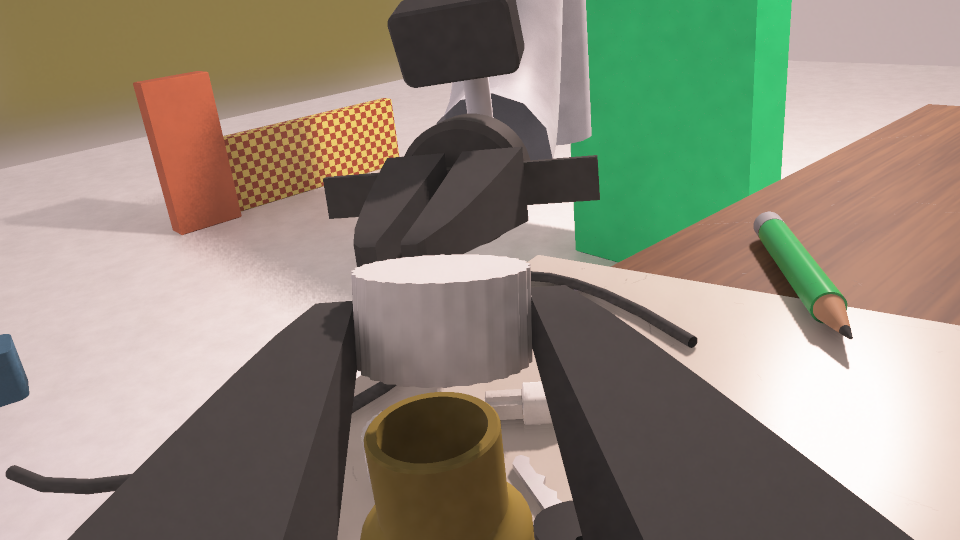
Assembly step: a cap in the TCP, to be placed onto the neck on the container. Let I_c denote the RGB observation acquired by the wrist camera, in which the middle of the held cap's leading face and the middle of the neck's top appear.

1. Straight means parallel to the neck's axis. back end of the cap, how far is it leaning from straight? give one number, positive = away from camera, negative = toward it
+13°
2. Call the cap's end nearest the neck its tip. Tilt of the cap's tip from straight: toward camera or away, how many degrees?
Toward, 13°
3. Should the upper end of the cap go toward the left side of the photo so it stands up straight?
Yes
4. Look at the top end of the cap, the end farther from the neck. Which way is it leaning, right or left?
Right
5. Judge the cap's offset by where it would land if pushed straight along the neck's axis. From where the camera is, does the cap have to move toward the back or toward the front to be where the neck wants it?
front
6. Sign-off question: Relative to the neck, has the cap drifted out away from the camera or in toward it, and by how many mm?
Out away from the camera, 2 mm
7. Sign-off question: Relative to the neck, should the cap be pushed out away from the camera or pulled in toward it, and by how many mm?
In toward the camera, 2 mm
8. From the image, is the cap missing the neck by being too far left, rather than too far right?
No
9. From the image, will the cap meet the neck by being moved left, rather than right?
Yes
